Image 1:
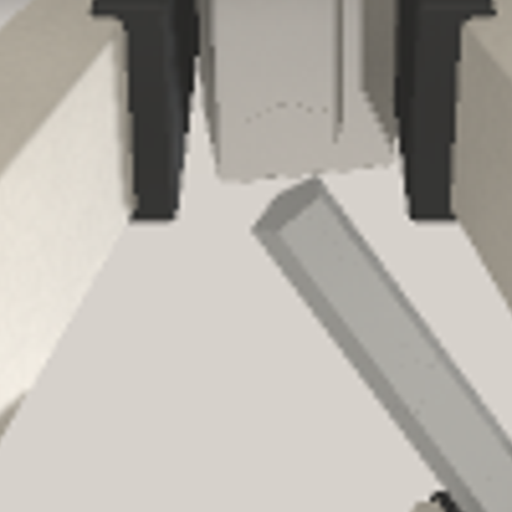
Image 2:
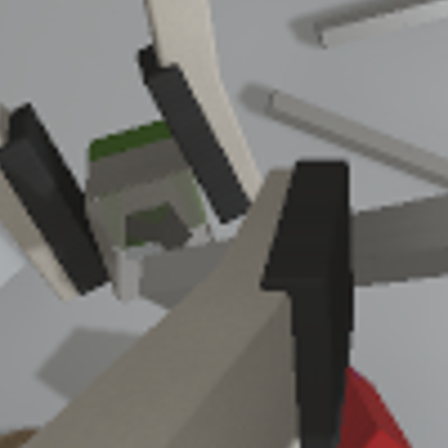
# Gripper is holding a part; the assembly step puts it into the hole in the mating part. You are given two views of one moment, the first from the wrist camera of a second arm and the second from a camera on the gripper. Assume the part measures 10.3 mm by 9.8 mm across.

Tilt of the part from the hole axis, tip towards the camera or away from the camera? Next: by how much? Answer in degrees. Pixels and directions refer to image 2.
18.0 deg away
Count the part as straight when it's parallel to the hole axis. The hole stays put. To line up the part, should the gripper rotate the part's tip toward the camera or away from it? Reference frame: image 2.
Rotate the tip 18.0° toward the camera.
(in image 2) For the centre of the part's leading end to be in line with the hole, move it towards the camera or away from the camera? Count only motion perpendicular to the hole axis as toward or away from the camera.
towards
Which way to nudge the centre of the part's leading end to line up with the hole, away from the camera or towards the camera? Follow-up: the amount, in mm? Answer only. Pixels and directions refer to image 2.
4.0 mm towards
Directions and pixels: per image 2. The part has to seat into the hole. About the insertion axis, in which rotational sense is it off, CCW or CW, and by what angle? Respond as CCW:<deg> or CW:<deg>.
CW:12.6
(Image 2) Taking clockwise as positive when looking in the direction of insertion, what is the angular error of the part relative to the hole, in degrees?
12.6°
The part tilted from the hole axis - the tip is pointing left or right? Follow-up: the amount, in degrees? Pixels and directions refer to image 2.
29.4 deg left
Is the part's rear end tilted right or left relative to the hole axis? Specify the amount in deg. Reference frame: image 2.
29.4 deg right
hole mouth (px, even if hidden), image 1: [294, 131]
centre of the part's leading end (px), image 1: [288, 205]
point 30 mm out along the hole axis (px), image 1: [298, 353]
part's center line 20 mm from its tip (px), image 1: [381, 331]
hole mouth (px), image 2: [155, 237]
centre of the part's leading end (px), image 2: [164, 278]
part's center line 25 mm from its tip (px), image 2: [247, 264]
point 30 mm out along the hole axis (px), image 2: [163, 291]
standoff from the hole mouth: 12.0 mm
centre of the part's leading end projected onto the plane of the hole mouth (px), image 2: [160, 258]
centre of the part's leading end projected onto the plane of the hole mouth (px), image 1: [286, 115]
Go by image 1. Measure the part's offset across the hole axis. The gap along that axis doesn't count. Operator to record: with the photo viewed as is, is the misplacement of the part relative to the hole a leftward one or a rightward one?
Leftward
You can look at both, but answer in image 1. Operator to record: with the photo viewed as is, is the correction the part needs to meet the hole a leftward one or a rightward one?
Rightward
